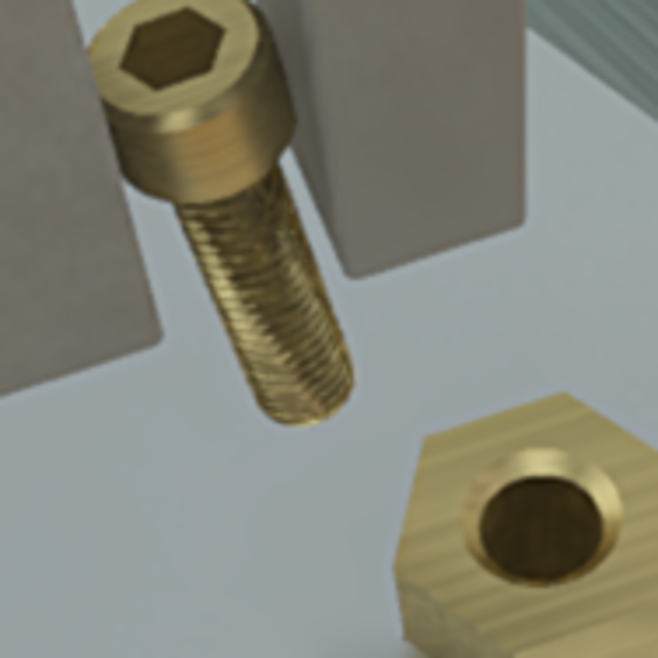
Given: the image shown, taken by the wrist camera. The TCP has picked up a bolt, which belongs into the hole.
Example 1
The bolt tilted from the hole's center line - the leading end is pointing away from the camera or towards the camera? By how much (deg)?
away, 1°

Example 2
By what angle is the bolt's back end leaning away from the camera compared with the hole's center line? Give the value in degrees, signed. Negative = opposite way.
-1

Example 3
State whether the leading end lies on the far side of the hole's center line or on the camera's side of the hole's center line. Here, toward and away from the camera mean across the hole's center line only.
far side

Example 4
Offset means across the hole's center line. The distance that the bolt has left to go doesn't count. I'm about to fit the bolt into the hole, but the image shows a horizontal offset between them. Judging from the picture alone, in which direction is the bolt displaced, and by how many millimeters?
Left, 12.4 mm.

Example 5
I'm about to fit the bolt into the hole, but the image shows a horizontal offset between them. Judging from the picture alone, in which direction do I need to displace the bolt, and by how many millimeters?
Right, 12.4 mm.

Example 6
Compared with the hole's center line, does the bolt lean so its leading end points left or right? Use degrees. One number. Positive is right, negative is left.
6

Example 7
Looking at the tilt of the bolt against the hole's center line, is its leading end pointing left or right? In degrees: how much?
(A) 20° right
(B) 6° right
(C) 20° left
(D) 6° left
B

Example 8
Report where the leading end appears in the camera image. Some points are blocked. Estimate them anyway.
(305, 385)

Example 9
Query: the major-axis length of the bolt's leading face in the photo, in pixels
103 px

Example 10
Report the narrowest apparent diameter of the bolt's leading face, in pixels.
83 px

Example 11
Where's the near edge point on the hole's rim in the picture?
(549, 570)

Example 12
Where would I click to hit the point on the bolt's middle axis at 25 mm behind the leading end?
(191, 95)

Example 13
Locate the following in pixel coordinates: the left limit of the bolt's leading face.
(255, 395)

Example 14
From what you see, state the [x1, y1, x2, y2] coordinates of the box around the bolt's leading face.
[256, 342, 355, 429]

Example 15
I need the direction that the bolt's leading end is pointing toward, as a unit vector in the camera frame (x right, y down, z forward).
[0.17, 0.63, 0.75]

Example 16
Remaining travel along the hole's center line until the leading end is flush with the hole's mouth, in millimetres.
11.1 mm

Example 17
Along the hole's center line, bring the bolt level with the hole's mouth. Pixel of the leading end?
(327, 495)

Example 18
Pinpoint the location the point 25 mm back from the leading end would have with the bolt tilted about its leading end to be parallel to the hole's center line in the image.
(246, 77)
